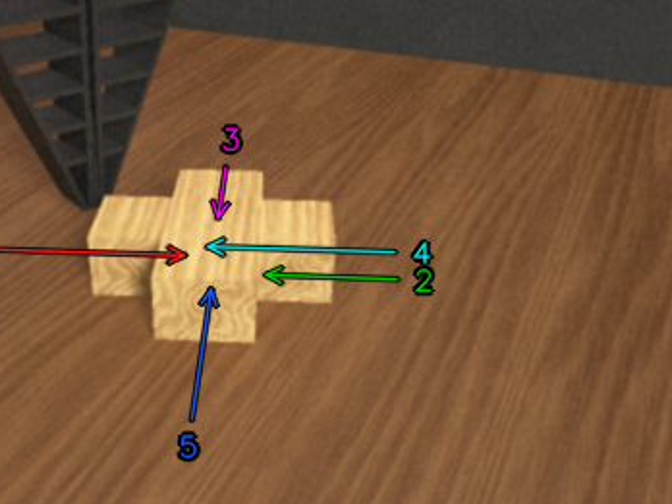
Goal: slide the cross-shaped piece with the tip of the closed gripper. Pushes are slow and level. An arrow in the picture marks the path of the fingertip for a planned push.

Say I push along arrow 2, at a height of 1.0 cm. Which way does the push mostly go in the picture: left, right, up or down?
left

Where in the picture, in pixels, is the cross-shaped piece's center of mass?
(213, 247)

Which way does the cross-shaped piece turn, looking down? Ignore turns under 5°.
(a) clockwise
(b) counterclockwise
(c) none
a
